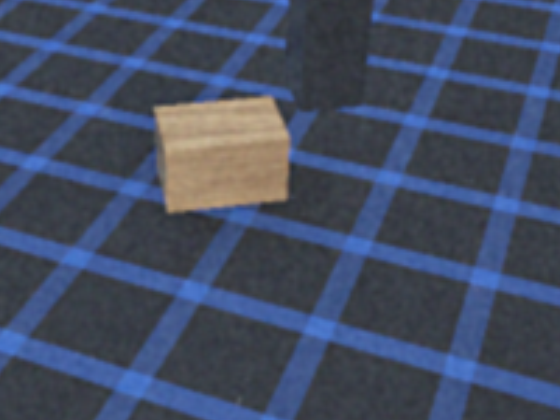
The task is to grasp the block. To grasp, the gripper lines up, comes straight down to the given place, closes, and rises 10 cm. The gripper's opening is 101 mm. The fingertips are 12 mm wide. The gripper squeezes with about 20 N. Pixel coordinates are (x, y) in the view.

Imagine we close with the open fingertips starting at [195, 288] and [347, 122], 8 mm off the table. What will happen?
It slips out as the fingers close.
